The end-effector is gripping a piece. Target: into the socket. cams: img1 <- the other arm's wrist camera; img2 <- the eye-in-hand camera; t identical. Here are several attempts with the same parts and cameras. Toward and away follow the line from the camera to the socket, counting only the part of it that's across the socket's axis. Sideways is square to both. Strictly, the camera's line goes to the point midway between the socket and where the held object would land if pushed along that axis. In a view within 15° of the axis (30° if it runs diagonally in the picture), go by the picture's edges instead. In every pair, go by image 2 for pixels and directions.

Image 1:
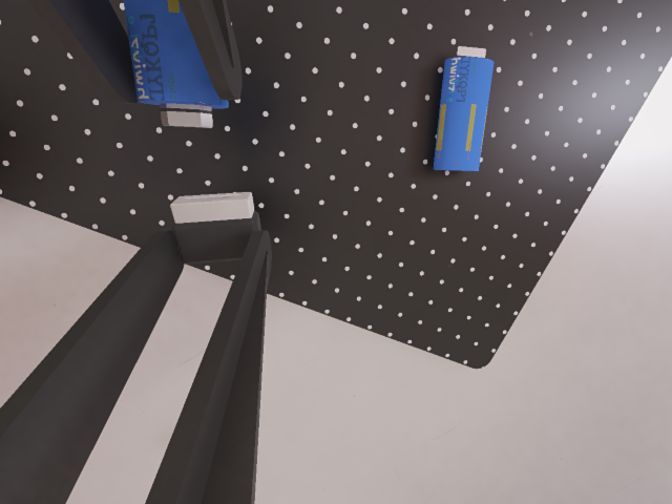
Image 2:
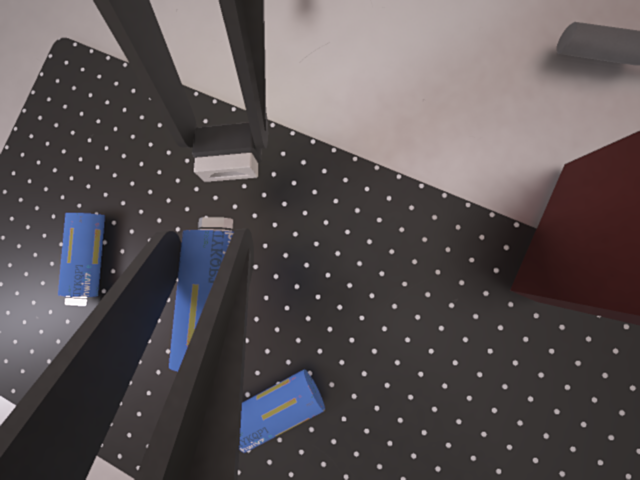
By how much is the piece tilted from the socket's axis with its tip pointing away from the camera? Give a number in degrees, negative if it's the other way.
-9.9
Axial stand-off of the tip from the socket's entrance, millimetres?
24.9 mm

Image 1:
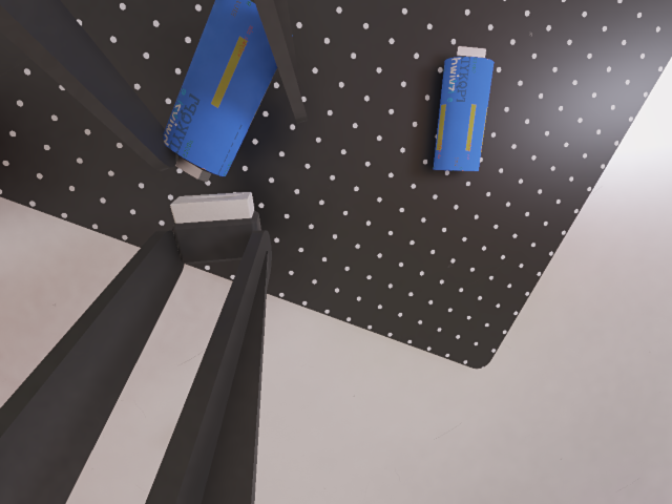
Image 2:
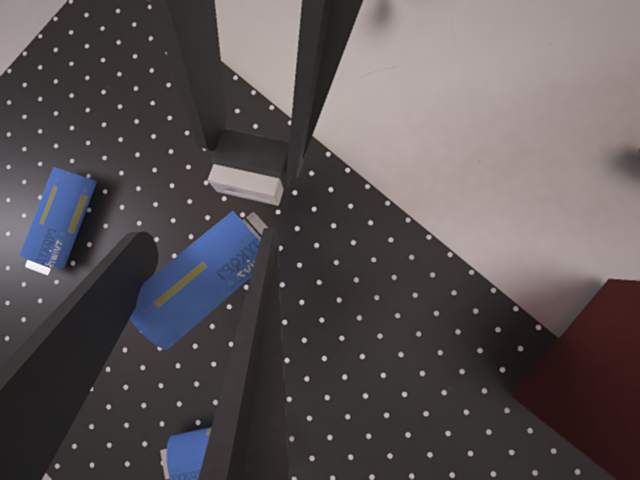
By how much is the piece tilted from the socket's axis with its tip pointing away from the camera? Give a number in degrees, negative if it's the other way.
-13.2
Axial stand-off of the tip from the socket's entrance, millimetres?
7.9 mm

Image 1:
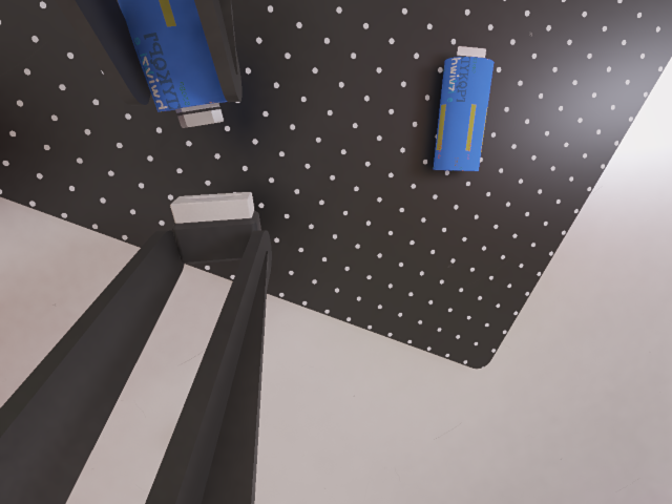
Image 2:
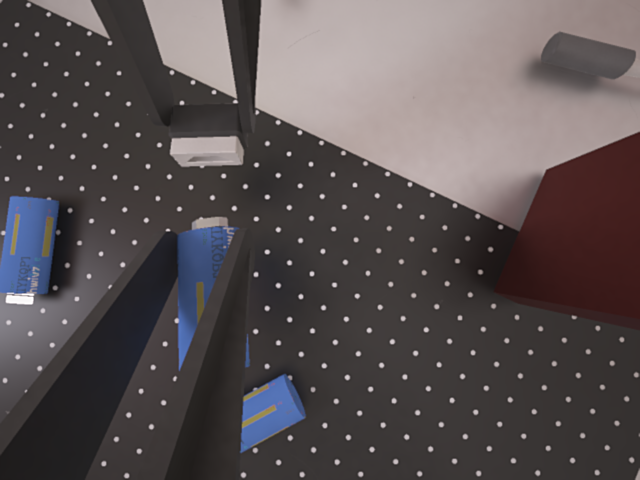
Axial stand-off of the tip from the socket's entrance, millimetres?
24.3 mm

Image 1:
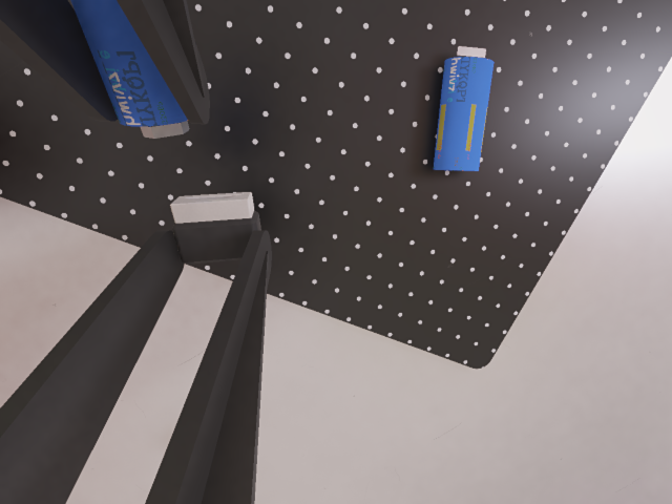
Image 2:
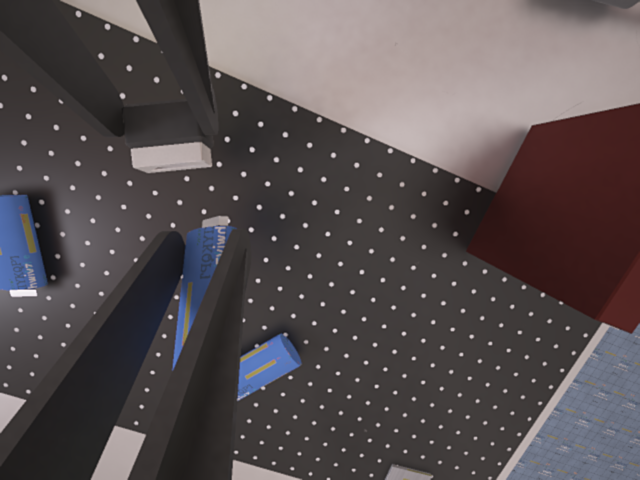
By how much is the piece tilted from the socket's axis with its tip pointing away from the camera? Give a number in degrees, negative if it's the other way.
+14.9
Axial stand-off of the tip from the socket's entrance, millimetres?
21.6 mm

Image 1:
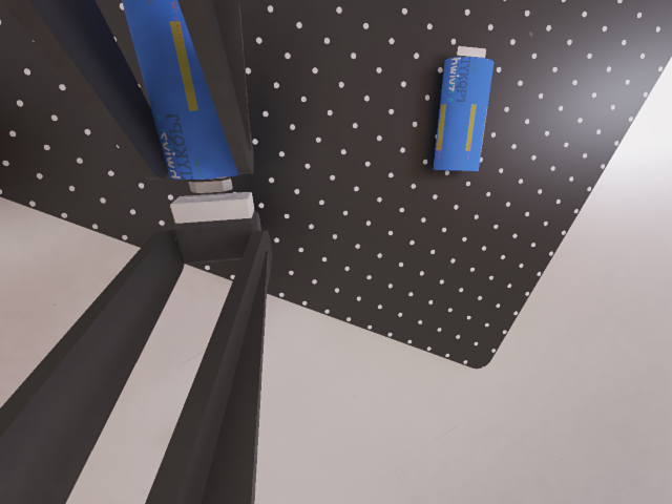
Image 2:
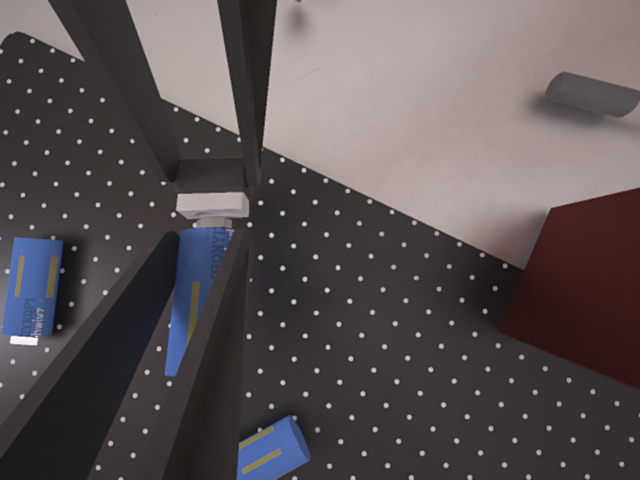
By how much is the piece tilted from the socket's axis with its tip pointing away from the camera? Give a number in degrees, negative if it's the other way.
0.0
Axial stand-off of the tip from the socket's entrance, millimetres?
2.2 mm

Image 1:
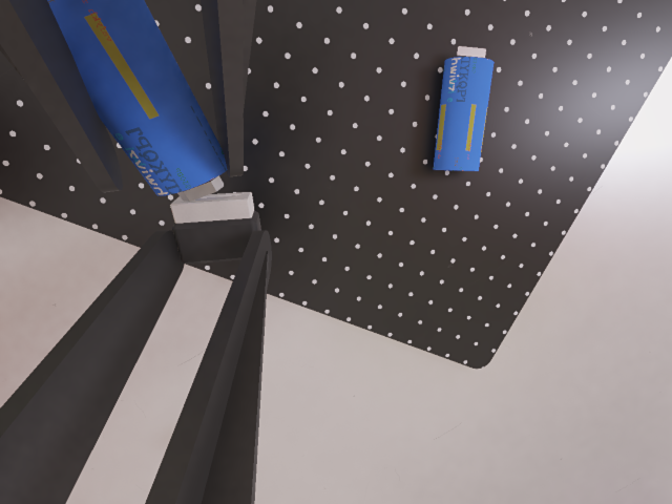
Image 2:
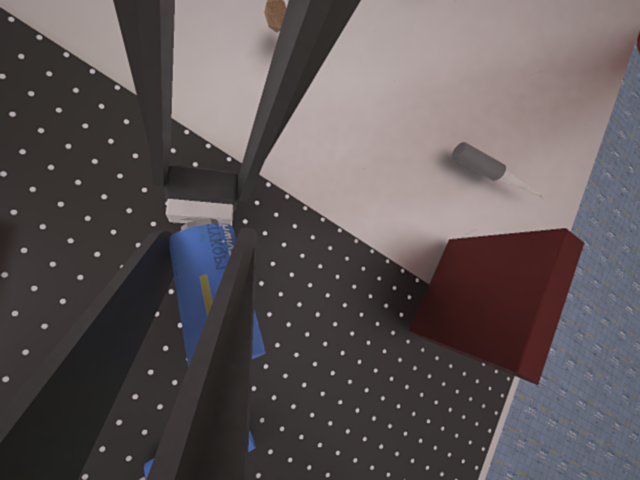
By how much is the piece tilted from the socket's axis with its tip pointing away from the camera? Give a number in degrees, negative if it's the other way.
+14.2
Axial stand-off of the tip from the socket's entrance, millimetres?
3.5 mm
